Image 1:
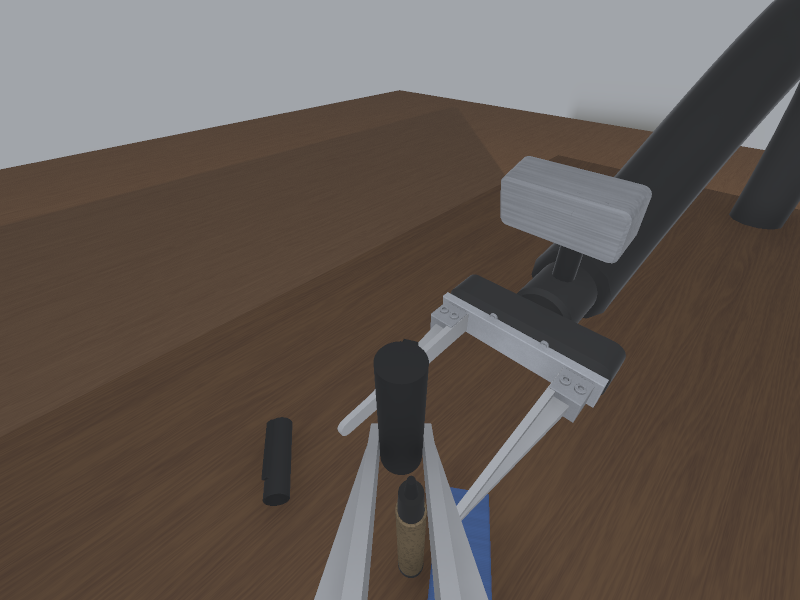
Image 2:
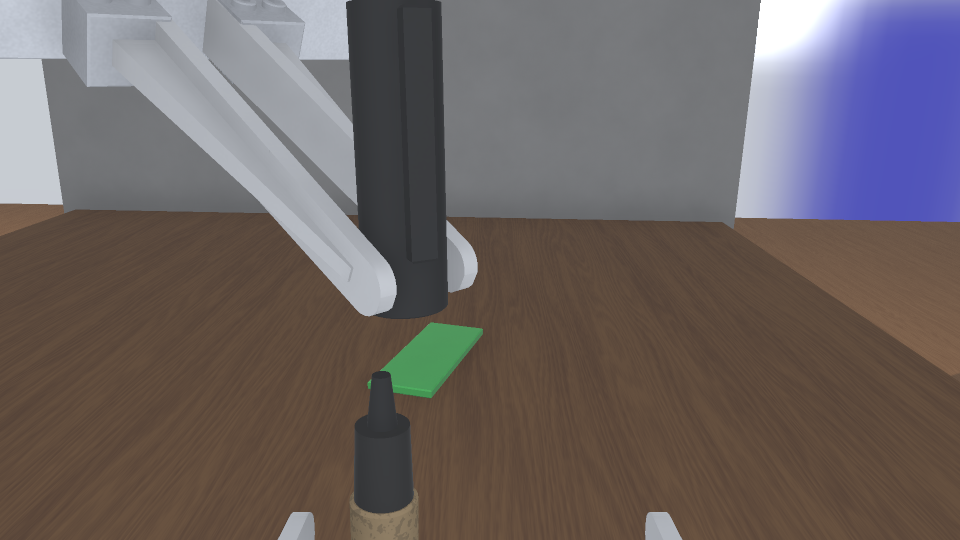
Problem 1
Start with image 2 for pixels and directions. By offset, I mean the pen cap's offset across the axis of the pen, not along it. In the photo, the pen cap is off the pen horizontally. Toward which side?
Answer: The right side

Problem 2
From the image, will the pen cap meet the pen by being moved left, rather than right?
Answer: Yes
